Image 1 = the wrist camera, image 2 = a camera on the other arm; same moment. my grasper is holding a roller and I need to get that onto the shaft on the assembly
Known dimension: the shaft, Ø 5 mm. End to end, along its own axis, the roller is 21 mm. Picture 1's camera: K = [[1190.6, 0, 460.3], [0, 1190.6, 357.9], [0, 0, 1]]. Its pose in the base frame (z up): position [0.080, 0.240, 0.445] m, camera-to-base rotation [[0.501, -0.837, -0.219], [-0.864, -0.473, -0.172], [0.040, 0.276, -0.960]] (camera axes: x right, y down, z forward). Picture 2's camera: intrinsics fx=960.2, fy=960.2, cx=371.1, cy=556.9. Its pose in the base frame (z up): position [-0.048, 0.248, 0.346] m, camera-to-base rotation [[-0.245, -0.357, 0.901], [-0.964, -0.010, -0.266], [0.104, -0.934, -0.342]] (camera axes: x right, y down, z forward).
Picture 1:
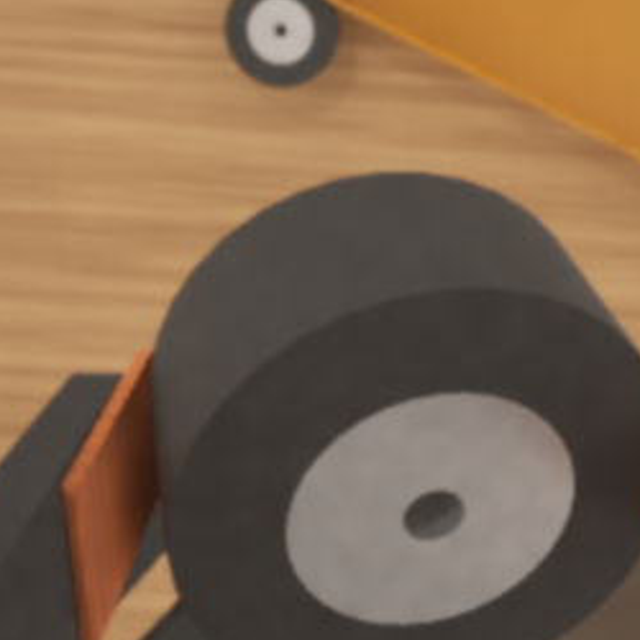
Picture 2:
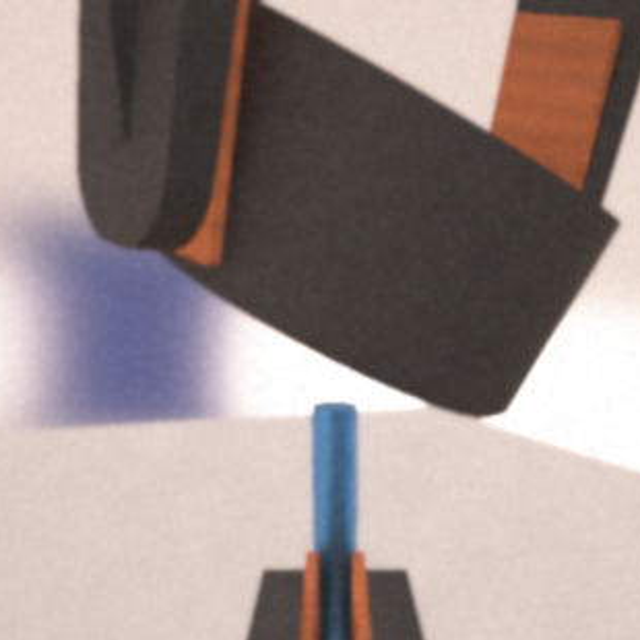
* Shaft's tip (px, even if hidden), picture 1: (402, 350)
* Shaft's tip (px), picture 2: (334, 405)

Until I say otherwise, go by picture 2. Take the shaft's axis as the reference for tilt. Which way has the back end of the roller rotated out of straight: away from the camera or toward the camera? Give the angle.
Toward the camera, 3°

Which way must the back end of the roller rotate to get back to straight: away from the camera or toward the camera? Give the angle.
Away from the camera, 3°
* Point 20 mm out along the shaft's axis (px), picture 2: (334, 205)

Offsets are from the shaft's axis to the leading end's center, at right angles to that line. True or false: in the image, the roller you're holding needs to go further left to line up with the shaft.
False

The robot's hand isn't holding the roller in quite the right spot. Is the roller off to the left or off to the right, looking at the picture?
It's off to the left.
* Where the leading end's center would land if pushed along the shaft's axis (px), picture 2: (324, 407)
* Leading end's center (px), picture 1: (378, 373)
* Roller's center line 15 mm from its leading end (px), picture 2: (394, 173)
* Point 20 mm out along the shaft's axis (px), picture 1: (381, 402)
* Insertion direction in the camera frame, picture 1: [0.05, -0.23, 0.97]
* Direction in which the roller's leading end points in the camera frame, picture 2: [-0.47, 0.81, 0.35]
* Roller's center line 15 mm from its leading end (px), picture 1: (415, 469)
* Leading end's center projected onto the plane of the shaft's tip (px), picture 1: (388, 350)

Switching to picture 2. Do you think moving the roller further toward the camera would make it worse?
Yes

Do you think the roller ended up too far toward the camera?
Yes
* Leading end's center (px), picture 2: (324, 313)

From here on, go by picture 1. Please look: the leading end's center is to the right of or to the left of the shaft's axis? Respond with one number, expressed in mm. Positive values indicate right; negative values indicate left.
-1.5

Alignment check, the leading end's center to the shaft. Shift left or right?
Right
